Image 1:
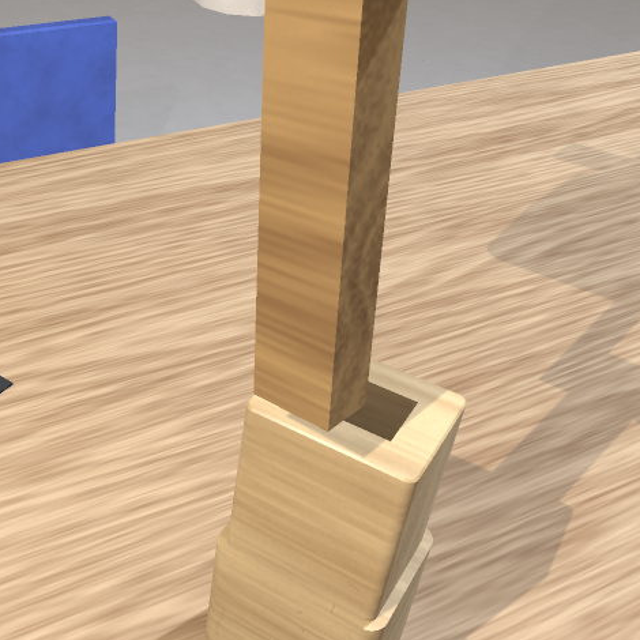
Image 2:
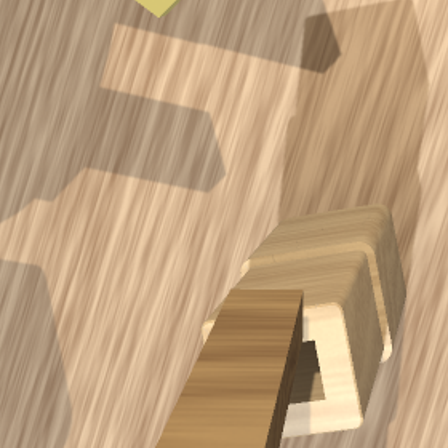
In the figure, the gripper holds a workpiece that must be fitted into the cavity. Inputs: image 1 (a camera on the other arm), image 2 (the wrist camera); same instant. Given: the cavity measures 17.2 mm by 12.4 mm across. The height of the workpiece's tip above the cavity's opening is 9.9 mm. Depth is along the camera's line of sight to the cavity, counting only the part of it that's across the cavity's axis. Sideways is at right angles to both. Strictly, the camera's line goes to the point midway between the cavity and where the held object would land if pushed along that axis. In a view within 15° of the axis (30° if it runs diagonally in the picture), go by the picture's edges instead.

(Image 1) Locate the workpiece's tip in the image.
(308, 400)
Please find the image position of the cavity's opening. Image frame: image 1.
(358, 401)
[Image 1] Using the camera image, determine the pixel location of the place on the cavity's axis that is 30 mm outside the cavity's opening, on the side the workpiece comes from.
(392, 252)
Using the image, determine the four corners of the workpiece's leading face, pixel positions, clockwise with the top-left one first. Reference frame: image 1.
(253, 395), (291, 371), (365, 406), (328, 433)
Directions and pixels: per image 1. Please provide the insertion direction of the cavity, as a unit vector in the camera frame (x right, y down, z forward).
[-0.04, 0.81, 0.59]
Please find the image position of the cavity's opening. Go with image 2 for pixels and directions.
(280, 375)
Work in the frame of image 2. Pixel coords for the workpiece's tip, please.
(266, 313)
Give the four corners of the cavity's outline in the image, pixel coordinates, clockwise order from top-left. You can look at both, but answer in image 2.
(235, 351), (314, 340), (325, 399), (246, 410)
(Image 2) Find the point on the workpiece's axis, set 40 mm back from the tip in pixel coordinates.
(230, 421)
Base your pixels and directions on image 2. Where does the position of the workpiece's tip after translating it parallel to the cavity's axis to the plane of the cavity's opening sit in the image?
(279, 294)
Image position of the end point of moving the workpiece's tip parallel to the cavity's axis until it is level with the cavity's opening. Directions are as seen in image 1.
(300, 446)
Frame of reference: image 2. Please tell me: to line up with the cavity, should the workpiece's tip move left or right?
Right
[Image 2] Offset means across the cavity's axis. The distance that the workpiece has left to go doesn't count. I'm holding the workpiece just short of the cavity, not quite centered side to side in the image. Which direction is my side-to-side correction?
Rightward.
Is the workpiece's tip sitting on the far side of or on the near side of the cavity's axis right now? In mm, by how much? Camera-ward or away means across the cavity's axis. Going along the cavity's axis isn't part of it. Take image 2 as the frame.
Near side, 14.2 mm
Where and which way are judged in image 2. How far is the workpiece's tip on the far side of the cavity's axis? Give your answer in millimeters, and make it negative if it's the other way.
-14.2
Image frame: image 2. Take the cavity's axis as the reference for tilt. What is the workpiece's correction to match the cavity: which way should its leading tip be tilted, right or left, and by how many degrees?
Right, 6.8 degrees
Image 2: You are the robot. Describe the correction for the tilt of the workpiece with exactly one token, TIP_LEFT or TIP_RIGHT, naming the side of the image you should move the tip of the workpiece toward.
TIP_RIGHT
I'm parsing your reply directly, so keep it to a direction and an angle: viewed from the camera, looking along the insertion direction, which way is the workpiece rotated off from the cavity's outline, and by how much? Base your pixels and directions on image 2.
clockwise 11.5°
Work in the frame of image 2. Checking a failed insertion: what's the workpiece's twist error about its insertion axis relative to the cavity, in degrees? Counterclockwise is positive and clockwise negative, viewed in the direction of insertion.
-11.5°
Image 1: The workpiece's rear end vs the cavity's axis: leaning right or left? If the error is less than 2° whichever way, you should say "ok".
Left
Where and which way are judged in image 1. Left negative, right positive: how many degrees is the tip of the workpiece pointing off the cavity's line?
5.9°
